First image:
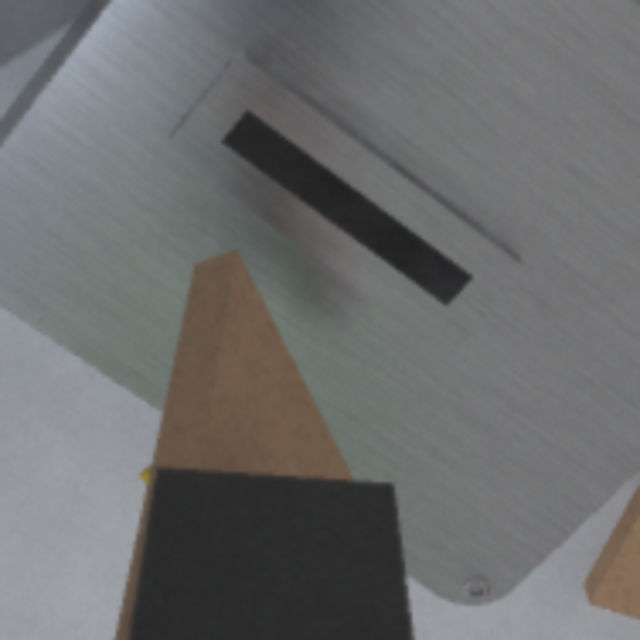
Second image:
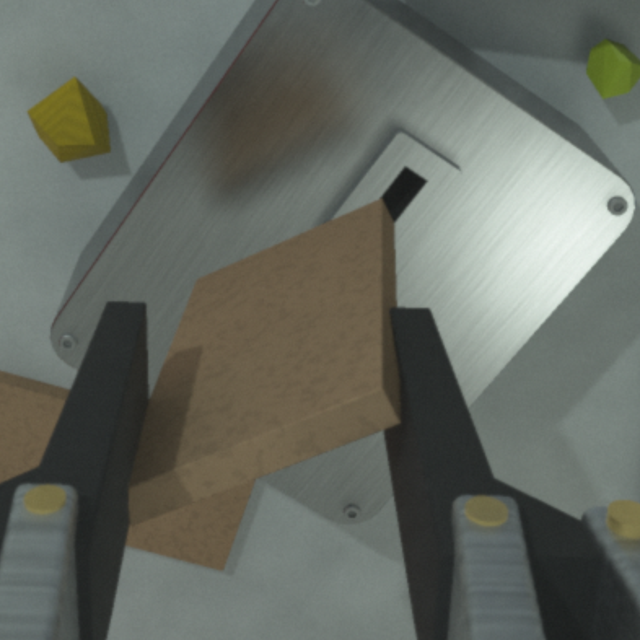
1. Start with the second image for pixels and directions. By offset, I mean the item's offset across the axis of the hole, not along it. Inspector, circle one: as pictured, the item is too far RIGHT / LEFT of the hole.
Left

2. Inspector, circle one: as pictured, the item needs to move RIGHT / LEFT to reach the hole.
Right

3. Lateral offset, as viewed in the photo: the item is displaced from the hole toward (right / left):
Left

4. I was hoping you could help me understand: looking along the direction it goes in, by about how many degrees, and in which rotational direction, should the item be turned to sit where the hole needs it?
28° counterclockwise

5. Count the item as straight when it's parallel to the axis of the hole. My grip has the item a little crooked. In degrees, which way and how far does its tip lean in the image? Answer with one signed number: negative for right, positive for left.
-5°

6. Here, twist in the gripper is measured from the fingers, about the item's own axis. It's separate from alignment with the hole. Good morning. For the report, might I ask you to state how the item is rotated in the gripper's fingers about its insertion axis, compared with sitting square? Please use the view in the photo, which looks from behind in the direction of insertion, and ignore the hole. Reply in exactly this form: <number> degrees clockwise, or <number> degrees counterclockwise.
28 degrees counterclockwise

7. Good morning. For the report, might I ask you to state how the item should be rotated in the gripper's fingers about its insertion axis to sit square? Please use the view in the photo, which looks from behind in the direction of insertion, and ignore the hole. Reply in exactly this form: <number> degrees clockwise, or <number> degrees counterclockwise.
28 degrees clockwise

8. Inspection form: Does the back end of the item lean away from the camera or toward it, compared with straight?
The back end leans 3° toward the camera.

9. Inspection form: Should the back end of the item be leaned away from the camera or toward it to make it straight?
The back end should be leaned 3° away from the camera.

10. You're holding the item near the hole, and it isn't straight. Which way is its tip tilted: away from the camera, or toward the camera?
away

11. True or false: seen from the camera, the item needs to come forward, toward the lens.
False

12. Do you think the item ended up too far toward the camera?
Yes

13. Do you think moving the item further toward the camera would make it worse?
Yes
